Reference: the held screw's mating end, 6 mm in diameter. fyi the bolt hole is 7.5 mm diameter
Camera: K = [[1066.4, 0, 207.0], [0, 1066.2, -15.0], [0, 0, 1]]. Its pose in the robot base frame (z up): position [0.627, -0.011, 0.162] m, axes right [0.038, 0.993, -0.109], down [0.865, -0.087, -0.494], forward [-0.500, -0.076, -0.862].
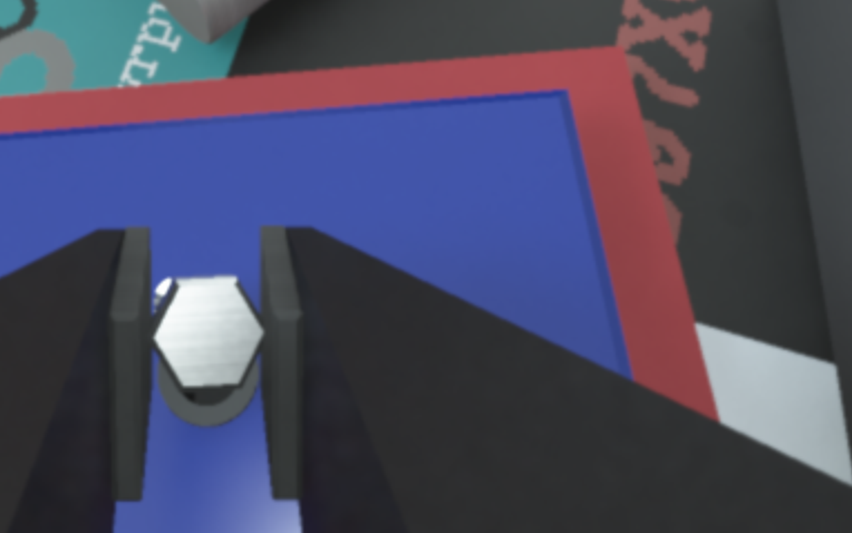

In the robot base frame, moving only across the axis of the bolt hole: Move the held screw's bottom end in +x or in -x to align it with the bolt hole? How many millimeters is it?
+x, 7 mm
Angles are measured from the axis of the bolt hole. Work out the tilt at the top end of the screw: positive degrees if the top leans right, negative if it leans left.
+12.2°
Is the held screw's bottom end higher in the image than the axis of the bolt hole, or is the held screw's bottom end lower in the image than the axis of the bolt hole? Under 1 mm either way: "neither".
Higher
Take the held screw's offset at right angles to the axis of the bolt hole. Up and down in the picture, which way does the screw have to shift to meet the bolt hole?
Down
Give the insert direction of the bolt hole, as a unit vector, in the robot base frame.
[0.00, 0.00, -1.00]
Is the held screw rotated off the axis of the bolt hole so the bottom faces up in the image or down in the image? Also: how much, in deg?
Up, 17.7 degrees
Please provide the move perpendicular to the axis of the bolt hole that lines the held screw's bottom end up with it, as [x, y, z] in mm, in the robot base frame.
[7.5, 2.9, 0.0]
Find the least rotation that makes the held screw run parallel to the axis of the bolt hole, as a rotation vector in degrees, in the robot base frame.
[12, -18, 0]
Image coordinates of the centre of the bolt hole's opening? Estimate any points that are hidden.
(207, 371)
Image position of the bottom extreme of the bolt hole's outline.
(207, 406)
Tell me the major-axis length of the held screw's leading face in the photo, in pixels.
52 px
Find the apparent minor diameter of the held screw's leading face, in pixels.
49 px
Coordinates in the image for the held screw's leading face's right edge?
(203, 302)
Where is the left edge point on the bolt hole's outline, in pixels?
(174, 371)
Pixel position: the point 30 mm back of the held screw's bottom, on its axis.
(206, 331)
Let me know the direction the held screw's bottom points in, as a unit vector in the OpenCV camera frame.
[-0.11, 0.21, 0.97]
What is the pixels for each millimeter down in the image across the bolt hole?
9.2
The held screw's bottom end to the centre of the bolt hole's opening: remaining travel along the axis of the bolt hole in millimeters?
Hard to tell when looking along the axis: probably 0 to 6 mm. A side view would settle it.
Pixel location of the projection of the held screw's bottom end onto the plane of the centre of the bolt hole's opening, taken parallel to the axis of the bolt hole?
(179, 305)
